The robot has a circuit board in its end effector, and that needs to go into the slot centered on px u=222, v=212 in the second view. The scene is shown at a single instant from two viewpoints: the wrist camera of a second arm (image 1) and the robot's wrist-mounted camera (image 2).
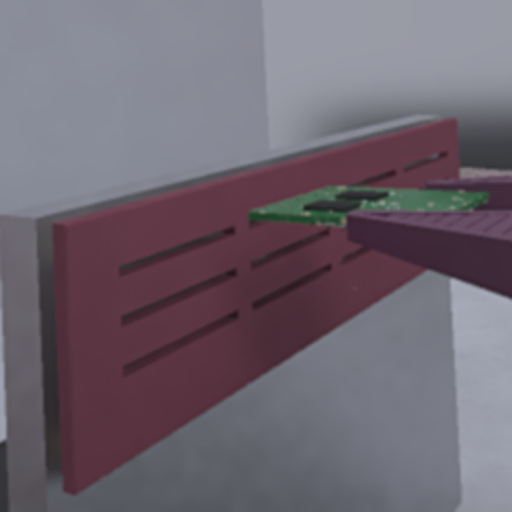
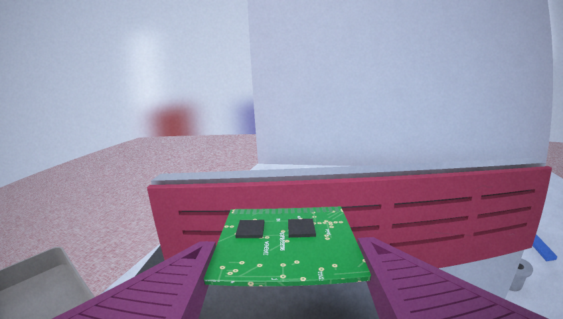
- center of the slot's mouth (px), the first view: (182, 249)
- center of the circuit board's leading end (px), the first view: (291, 201)
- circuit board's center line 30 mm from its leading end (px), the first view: (427, 209)
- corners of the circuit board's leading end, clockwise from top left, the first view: (247, 211), (329, 186), (329, 193), (247, 219)
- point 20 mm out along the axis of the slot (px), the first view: (269, 258)
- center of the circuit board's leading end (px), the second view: (285, 210)
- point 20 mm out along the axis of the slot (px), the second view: (208, 240)
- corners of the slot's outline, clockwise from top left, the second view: (178, 210), (270, 209), (270, 214), (179, 215)
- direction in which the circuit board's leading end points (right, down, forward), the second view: [0.02, -0.27, 0.96]
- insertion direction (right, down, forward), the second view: [0.05, -0.28, 0.96]
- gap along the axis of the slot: 10.6 mm
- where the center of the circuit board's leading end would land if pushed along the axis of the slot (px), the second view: (286, 197)
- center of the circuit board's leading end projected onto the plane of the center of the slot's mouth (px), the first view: (250, 198)

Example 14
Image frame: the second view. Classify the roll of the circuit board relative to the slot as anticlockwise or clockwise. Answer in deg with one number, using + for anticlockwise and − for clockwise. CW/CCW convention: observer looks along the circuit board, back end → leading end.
-1

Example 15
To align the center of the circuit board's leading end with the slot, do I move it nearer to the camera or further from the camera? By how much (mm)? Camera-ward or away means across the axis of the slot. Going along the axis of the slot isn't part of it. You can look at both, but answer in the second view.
further, 13.9 mm

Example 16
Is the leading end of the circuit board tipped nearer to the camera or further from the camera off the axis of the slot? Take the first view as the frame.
nearer

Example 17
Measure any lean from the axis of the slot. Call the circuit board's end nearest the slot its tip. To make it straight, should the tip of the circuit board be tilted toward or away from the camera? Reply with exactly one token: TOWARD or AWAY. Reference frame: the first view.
AWAY
